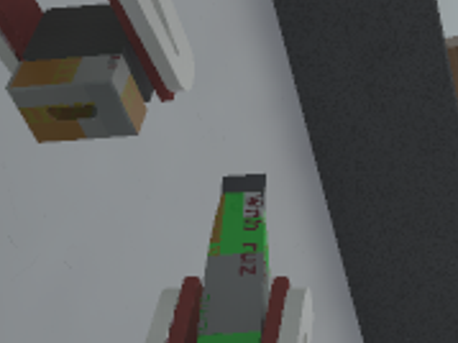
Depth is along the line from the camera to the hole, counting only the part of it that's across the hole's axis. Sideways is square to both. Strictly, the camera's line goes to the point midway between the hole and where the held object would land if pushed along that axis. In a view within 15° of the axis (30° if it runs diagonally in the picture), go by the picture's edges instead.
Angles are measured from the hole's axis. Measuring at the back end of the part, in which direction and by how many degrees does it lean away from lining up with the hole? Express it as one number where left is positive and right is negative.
-5°
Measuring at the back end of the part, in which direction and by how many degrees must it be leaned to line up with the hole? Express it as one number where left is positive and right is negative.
+5°
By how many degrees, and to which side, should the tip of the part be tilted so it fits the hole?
5° to the right
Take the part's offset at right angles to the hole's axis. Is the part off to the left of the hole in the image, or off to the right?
It's off to the right.
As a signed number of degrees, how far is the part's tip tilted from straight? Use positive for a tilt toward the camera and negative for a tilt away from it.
-4°
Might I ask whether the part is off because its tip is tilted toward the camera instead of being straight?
No
